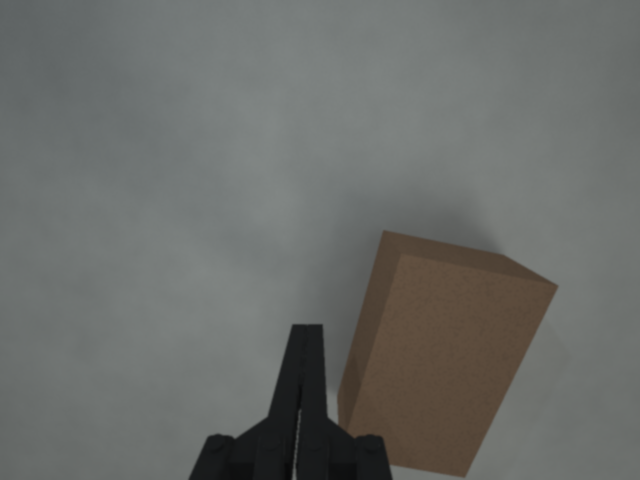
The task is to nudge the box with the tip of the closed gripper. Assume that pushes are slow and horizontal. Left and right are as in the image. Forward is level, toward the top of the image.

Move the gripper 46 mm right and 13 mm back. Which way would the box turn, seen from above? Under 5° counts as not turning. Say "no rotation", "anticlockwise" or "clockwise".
no rotation

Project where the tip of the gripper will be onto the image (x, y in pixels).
[402, 358]

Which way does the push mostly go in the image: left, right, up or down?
right
